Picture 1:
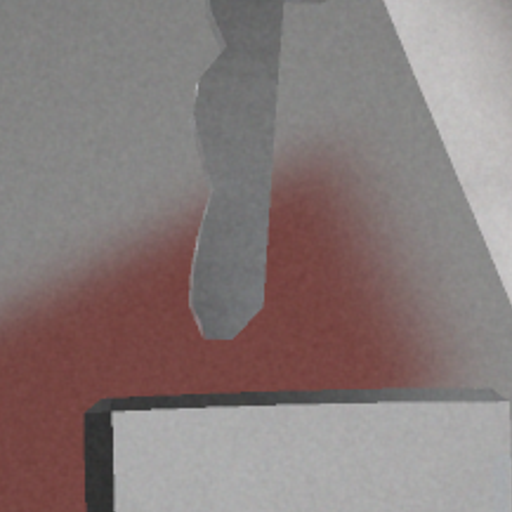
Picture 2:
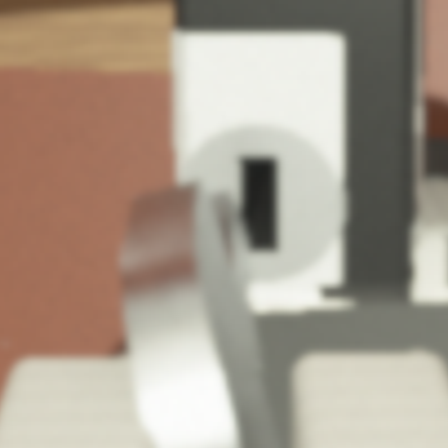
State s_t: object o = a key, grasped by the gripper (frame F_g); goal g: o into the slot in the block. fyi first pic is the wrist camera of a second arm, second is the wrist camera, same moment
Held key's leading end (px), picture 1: (217, 339)
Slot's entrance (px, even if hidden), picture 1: (215, 408)
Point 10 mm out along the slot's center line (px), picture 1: (212, 292)
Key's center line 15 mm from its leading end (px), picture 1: (228, 170)
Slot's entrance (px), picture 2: (259, 204)
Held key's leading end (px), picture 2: (226, 228)
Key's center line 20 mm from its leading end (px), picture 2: (227, 309)
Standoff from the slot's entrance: 6 mm
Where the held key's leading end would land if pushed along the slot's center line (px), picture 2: (236, 202)
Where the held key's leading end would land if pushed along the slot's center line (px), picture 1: (218, 410)

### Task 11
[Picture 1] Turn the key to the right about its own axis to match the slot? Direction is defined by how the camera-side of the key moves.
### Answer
No

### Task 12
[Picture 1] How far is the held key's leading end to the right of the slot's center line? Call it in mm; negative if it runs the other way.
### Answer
0

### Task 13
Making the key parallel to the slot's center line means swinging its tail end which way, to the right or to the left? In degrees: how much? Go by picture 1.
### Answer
Left, 4°

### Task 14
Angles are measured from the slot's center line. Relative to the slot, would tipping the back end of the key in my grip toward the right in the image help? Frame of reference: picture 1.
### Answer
No

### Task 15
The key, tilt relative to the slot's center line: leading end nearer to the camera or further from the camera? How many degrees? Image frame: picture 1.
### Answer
Further, 8°

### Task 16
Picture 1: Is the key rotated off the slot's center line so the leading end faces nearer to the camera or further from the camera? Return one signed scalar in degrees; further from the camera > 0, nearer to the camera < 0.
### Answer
8

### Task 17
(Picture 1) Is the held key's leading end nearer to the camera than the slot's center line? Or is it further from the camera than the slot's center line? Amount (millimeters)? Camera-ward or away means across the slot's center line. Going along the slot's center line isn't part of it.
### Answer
Further, 2 mm

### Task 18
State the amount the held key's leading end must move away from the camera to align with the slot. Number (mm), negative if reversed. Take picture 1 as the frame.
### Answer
-2

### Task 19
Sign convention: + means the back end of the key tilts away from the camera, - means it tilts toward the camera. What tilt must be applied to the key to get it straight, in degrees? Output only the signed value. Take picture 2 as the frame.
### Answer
+7

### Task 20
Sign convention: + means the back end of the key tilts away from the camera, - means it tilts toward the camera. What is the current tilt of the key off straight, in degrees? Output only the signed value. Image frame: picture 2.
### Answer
-7
